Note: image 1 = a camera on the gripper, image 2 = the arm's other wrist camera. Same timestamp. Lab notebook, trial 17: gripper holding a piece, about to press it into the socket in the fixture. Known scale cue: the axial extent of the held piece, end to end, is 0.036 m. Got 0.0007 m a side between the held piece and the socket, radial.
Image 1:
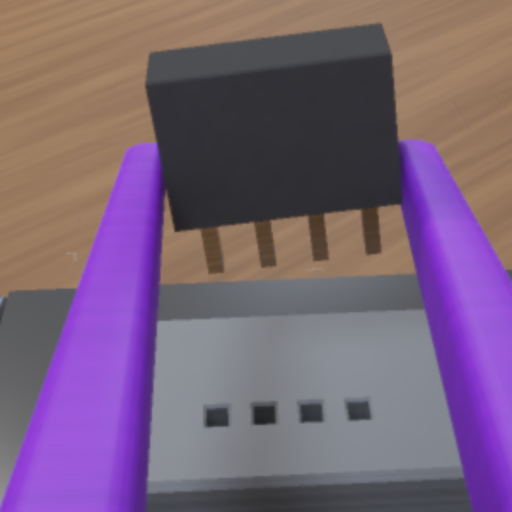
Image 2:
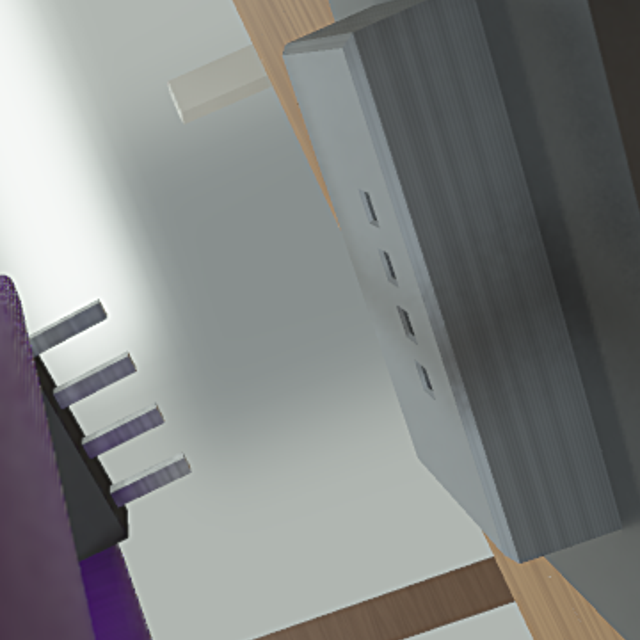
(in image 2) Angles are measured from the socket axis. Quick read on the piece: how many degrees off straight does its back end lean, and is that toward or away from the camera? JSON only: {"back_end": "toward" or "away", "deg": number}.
{"back_end": "away", "deg": 3}

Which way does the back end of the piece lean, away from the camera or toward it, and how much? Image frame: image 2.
Away from the camera, 3 degrees.

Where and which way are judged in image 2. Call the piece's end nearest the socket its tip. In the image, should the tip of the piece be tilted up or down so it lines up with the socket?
down

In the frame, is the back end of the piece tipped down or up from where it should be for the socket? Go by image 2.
down

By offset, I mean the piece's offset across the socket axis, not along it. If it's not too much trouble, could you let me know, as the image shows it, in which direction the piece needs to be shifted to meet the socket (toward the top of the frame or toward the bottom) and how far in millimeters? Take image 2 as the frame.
Toward the bottom of the frame, 1.0 mm

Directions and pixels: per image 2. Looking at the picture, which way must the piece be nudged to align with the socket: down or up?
Down

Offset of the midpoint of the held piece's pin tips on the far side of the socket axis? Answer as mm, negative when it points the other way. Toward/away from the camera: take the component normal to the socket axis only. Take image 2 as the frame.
-0.6

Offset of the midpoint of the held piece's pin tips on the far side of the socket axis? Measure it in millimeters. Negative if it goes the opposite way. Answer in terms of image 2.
-0.6

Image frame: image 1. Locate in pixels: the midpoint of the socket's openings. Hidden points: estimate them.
(288, 412)

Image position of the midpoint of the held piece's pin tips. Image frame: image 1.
(294, 258)

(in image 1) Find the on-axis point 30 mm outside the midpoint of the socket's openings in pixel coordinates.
(287, 276)

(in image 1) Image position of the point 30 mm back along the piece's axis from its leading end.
(271, 90)

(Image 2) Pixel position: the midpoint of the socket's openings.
(397, 296)

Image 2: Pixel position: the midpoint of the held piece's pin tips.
(146, 386)

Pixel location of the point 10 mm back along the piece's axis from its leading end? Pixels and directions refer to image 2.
(79, 420)

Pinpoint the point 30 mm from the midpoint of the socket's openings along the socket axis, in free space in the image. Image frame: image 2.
(176, 383)

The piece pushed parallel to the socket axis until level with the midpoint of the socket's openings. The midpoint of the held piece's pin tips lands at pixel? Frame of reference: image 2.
(395, 288)

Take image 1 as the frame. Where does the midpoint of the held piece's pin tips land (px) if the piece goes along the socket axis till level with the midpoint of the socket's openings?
(294, 413)

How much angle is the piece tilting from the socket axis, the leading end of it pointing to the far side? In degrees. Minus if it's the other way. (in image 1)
-1
